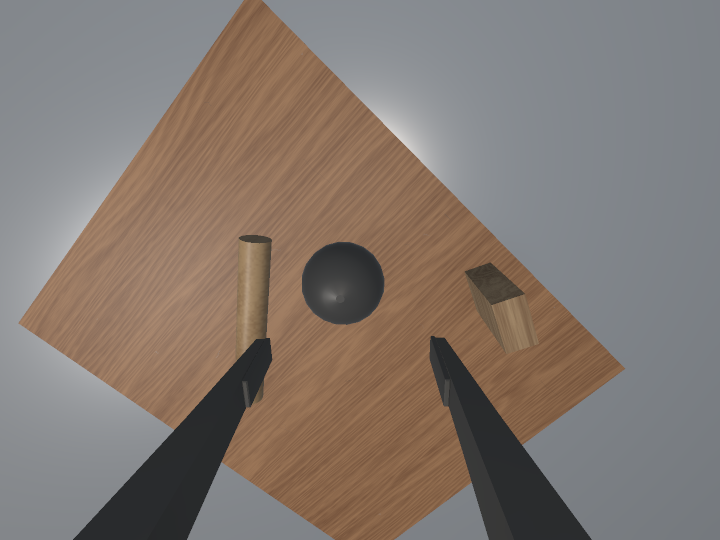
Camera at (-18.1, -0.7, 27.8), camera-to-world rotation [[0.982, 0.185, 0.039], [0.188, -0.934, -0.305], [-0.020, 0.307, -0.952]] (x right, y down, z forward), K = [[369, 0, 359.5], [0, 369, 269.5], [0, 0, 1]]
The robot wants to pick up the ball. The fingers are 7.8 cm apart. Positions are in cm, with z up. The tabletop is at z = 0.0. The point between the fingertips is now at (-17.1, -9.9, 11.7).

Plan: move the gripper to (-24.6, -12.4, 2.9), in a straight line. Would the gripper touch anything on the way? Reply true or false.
true
